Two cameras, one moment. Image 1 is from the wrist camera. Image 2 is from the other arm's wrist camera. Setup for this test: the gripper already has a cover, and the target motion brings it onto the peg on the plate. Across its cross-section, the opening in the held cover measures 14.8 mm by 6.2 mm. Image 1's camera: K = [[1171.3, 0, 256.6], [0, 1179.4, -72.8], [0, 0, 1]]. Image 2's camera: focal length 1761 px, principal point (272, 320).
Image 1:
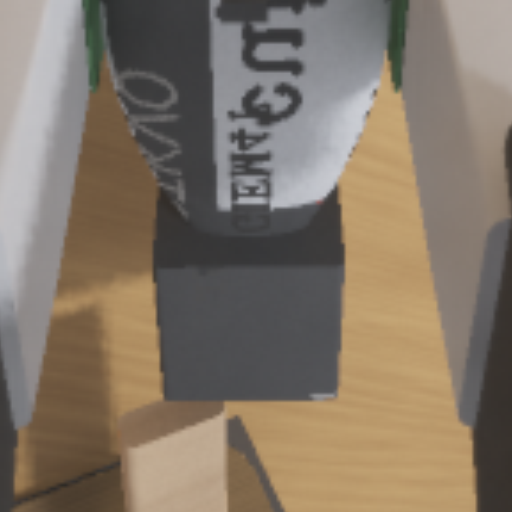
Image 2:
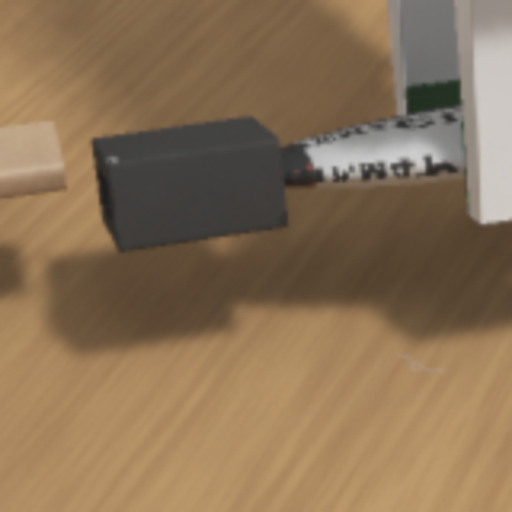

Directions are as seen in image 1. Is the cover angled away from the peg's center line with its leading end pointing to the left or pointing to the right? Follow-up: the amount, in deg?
1° right
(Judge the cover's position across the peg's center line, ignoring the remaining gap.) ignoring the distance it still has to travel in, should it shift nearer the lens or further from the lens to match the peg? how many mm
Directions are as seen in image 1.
nearer the lens, 4 mm
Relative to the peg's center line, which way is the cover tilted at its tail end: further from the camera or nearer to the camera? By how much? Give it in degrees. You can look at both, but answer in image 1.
0°
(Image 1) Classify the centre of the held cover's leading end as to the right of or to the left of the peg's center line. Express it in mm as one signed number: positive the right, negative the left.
10
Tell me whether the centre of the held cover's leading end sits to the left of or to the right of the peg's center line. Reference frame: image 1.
right
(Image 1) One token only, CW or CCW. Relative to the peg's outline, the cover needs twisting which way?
CCW
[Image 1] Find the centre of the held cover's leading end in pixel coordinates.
(250, 356)
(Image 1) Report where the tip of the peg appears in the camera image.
(171, 414)
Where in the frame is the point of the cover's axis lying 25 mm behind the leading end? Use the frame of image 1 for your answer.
(248, 219)
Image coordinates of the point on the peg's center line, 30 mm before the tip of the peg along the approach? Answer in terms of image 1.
(161, 251)
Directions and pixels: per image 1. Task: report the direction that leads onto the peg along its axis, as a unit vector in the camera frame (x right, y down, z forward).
[0.00, 0.84, 0.55]
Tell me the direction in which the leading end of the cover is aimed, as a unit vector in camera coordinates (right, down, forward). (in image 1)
[0.01, 0.83, 0.55]
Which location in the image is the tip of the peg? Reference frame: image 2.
(59, 154)
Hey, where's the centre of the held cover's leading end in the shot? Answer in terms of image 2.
(104, 193)
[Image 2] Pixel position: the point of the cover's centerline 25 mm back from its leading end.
(271, 169)
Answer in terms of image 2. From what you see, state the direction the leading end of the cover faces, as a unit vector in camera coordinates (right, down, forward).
[-0.97, 0.16, -0.17]
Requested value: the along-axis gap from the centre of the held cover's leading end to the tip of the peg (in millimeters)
5
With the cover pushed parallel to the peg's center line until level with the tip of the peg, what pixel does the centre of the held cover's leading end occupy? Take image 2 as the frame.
(69, 198)
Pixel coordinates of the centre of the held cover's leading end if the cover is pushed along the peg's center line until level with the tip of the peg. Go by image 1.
(250, 381)
